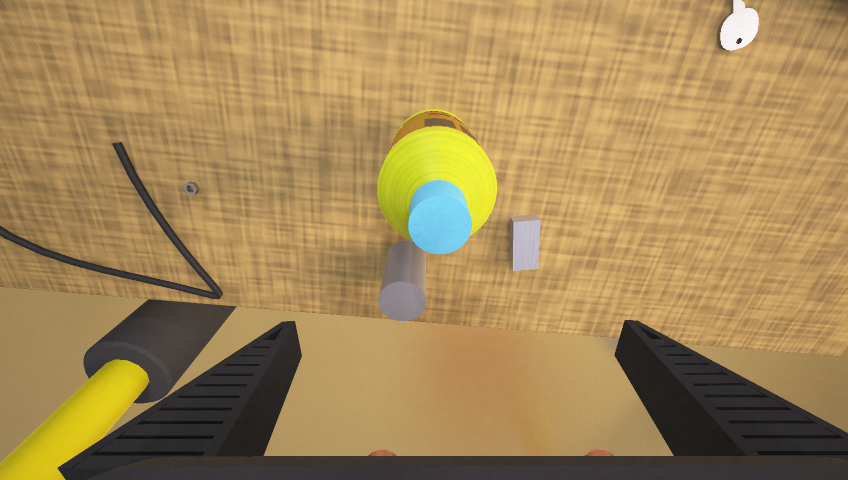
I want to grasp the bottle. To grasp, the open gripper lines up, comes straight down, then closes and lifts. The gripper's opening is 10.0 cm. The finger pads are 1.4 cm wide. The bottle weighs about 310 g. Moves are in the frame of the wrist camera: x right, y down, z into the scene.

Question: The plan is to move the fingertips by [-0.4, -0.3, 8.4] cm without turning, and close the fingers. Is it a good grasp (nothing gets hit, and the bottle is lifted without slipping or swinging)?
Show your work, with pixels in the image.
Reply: Open fingertips: [345, 291] and [528, 290]
Their height above the table: 13.7 cm
Way in: clear.
Between the pads: nothing. They close 2.6 cm to the side of it.
Answer: No

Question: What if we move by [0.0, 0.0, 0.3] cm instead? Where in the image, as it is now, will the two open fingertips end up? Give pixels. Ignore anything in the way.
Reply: [302, 336] and [613, 335]

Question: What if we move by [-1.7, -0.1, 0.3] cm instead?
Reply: [247, 334] and [560, 333]

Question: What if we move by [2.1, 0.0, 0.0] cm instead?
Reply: [366, 338] and [687, 338]

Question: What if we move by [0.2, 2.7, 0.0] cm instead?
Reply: [303, 426] and [624, 426]

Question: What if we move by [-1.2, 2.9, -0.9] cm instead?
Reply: [244, 450] and [594, 450]

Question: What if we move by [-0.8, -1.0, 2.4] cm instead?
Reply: [299, 296] and [563, 295]

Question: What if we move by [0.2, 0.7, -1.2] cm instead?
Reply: [289, 375] and [648, 374]
